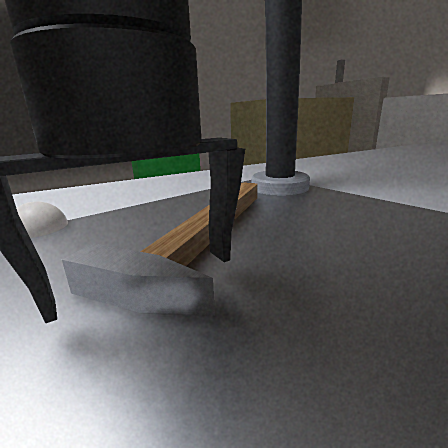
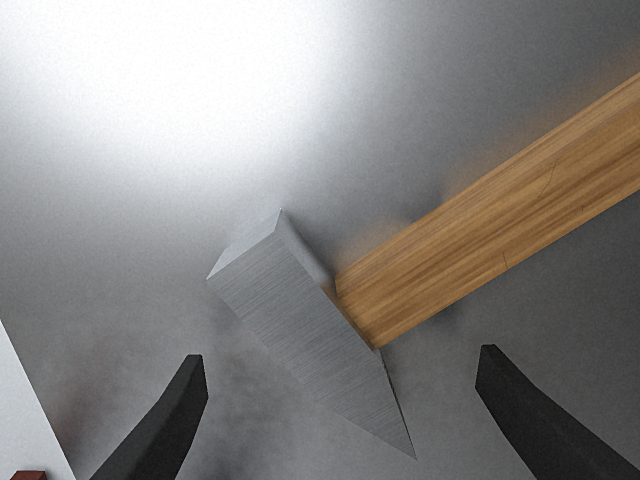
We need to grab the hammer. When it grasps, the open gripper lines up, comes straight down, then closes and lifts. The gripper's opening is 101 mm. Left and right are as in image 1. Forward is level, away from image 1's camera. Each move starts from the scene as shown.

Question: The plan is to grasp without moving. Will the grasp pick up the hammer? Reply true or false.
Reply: true

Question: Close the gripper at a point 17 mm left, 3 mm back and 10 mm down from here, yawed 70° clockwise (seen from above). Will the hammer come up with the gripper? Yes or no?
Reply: No

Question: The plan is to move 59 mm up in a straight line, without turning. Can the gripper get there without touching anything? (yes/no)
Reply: yes

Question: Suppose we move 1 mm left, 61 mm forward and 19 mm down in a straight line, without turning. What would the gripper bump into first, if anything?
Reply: The hammer

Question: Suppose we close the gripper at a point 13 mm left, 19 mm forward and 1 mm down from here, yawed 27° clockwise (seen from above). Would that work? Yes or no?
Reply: Yes

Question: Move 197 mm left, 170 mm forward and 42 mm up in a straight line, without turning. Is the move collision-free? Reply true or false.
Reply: true

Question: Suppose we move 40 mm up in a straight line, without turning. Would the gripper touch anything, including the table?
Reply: No.
